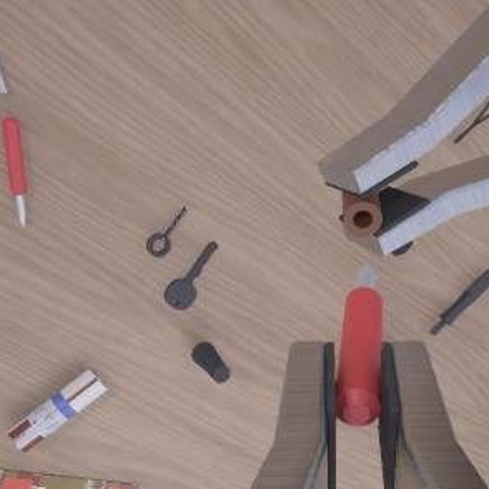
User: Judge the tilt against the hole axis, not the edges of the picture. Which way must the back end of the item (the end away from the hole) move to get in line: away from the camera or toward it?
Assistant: Away from the camera

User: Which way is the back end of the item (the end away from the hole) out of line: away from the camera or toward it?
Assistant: Toward it

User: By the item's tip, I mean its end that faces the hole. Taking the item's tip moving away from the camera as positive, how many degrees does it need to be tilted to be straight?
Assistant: -3.3°

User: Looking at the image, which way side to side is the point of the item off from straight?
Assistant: Right

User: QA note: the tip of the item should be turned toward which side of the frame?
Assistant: Left

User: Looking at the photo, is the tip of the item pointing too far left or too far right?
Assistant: It's pointing too far right.
